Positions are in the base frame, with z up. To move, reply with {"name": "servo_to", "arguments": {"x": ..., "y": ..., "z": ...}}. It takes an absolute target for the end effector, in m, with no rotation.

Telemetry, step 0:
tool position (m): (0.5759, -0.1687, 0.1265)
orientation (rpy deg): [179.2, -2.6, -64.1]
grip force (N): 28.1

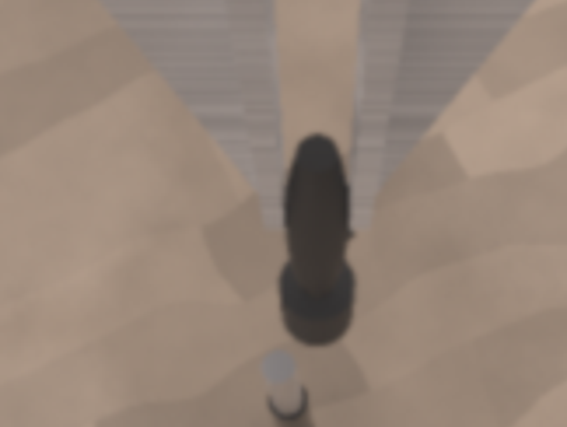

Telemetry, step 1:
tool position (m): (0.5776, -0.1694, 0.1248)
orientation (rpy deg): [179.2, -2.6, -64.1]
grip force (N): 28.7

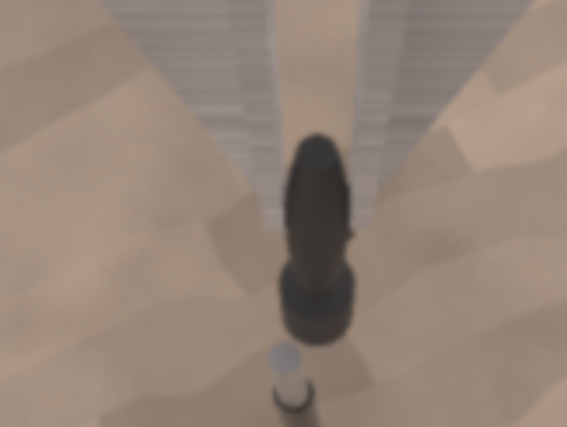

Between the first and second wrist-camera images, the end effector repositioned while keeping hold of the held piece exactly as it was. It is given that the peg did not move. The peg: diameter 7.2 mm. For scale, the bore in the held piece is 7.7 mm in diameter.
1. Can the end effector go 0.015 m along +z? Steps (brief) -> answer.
Now at (0.5776, -0.1694, 0.1248)
Move by (0.0000, 0.0000, 0.0150)
x: 0.5776 + 0.0000 = 0.5776
y: -0.1694 + 0.0000 = -0.1694
z: 0.1248 + 0.0150 = 0.1398
Answer: {"name": "servo_to", "arguments": {"x": 0.5776, "y": -0.1694, "z": 0.1398}}

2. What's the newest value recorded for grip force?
28.7 N
